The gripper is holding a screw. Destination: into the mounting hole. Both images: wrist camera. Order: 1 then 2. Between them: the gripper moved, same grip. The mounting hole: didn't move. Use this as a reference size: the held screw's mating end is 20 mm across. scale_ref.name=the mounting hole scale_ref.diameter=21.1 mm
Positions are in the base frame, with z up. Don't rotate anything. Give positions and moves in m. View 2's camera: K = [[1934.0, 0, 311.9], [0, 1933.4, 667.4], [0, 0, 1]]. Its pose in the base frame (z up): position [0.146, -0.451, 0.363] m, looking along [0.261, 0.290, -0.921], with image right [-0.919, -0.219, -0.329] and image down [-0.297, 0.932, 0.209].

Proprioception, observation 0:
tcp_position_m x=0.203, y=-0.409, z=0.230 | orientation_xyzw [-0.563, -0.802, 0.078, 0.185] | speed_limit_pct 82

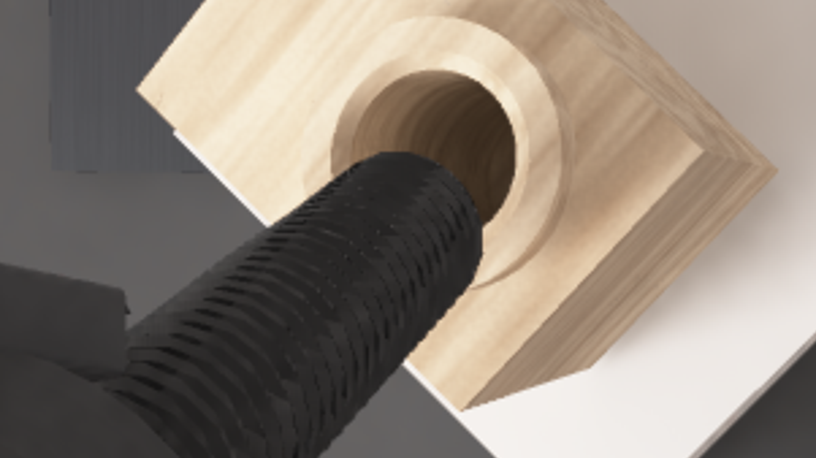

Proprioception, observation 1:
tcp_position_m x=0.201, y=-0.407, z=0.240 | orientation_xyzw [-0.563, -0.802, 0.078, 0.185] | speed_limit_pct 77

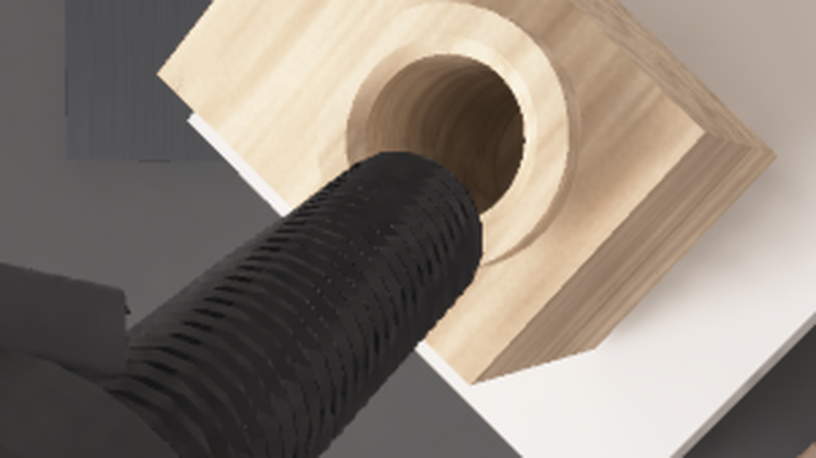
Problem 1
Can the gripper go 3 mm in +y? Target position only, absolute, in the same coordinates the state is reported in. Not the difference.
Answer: x=0.201, y=-0.404, z=0.240

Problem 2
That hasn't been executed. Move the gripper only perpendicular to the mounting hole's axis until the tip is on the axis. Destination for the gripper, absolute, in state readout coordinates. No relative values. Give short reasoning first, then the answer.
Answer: Now at x=0.201, y=-0.407, z=0.240
Move by x=0.005, y=-0.011, z=0.000
x: 0.201 + 0.005 = 0.206
y: -0.407 - 0.011 = -0.418
z: 0.240 + 0.000 = 0.240
Answer: x=0.206, y=-0.418, z=0.240

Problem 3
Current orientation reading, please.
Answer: [-0.563, -0.802, 0.078, 0.185]

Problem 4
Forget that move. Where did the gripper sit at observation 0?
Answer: x=0.203, y=-0.409, z=0.230
